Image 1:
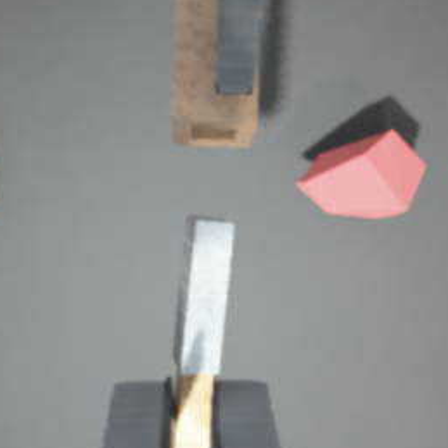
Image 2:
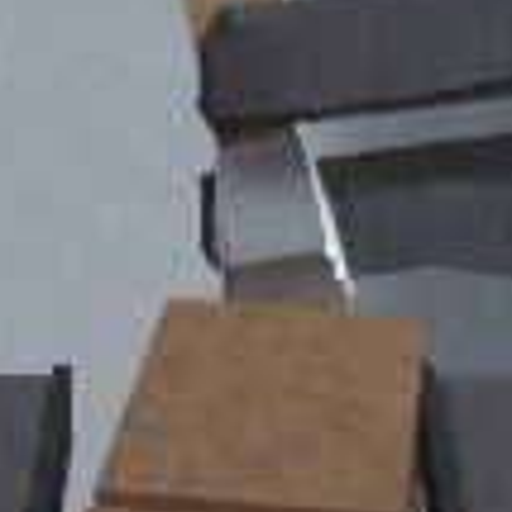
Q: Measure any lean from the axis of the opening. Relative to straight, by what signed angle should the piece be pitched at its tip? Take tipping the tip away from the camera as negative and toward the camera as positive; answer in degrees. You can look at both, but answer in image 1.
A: -11°
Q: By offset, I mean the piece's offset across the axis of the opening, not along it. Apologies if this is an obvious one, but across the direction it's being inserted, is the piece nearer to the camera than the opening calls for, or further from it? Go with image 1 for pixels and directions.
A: further
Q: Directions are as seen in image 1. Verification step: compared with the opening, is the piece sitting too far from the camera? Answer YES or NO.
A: YES
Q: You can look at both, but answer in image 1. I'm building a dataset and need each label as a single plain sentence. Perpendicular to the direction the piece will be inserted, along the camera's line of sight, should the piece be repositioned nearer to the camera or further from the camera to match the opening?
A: It should be repositioned nearer to the camera.
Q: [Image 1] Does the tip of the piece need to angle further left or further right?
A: Further left
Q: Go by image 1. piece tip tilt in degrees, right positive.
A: 4
